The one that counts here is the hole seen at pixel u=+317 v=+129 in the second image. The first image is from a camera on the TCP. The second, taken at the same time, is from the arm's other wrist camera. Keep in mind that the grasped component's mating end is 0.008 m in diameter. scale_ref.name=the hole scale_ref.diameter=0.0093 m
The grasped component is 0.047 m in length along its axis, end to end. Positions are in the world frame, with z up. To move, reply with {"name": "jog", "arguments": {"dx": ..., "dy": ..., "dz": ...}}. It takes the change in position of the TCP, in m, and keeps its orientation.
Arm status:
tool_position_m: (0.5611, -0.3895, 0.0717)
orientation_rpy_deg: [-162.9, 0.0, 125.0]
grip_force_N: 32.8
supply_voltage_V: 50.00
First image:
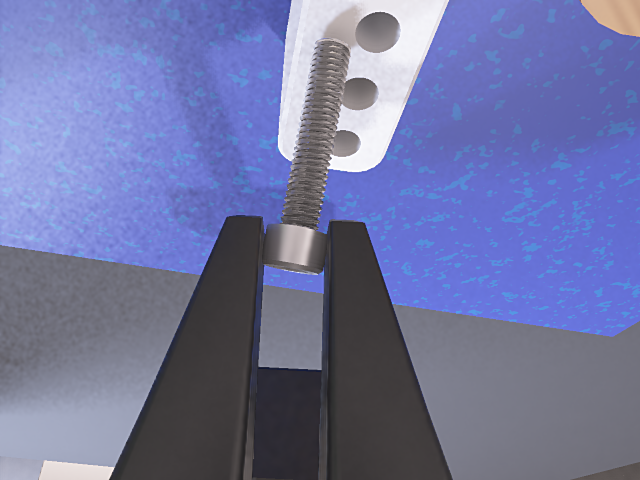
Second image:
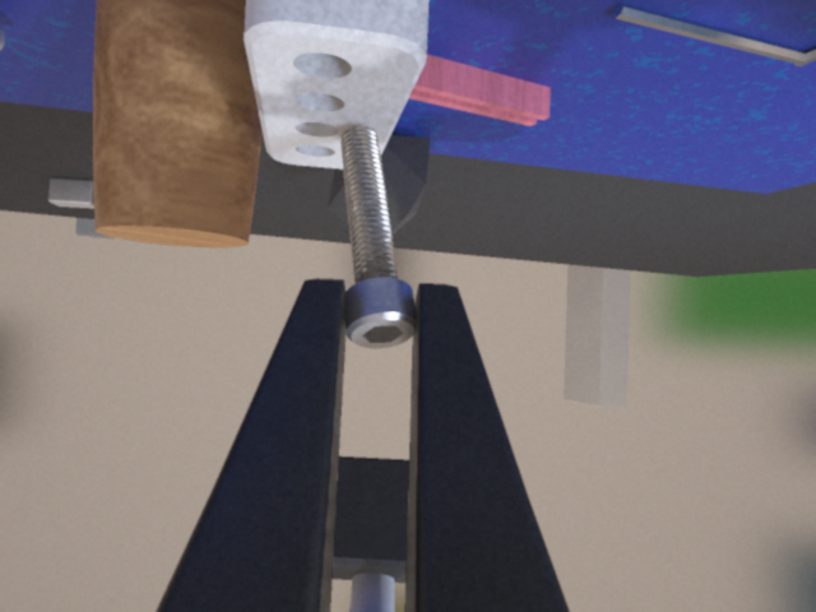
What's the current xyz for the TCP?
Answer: (0.5611, -0.3895, 0.0717)

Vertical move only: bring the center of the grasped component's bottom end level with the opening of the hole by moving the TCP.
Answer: {"name": "jog", "arguments": {"dx": 0.0000, "dy": 0.0000, "dz": -0.0019}}

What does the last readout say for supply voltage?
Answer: 50.00 V

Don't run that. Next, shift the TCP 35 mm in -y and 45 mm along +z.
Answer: {"name": "jog", "arguments": {"dx": 0.0000, "dy": -0.0350, "dz": 0.0450}}
